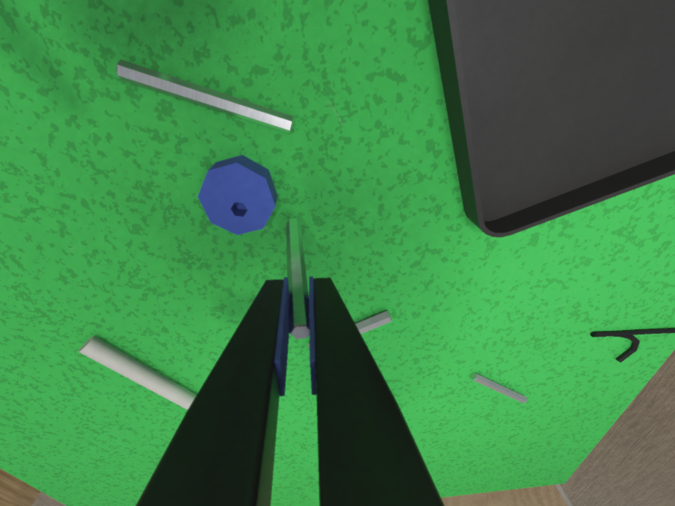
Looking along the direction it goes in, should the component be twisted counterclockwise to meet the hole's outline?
No.
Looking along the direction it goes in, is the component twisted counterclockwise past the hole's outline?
Yes.
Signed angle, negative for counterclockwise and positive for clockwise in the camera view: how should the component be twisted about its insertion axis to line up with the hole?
10°
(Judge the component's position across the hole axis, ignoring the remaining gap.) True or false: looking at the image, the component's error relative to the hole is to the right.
True
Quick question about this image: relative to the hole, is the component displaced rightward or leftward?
It's displaced rightward.
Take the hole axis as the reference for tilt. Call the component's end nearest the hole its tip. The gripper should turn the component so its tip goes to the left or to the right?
So the tip goes to the right.
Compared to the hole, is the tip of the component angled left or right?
Left.
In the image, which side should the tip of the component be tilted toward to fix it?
Right
